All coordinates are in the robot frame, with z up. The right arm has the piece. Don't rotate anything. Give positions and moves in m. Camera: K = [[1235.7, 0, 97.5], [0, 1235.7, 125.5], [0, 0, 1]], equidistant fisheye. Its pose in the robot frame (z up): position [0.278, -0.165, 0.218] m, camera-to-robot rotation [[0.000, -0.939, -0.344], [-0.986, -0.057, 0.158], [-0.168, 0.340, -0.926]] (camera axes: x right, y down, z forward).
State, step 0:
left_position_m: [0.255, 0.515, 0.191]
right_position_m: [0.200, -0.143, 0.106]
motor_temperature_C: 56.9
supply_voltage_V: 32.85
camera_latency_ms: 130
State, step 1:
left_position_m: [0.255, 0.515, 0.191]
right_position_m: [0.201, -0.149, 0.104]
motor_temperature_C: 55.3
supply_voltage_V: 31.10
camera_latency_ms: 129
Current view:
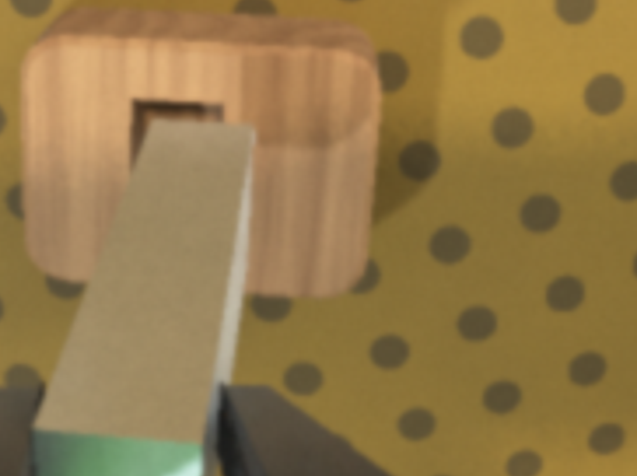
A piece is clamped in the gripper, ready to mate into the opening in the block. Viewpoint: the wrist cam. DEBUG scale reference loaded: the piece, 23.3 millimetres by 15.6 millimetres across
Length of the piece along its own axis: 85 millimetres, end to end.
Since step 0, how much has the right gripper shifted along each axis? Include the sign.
[0.001, -0.006, -0.002]

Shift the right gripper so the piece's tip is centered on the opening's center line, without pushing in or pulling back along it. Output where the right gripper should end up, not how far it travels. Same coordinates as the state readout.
[0.197, -0.143, 0.104]
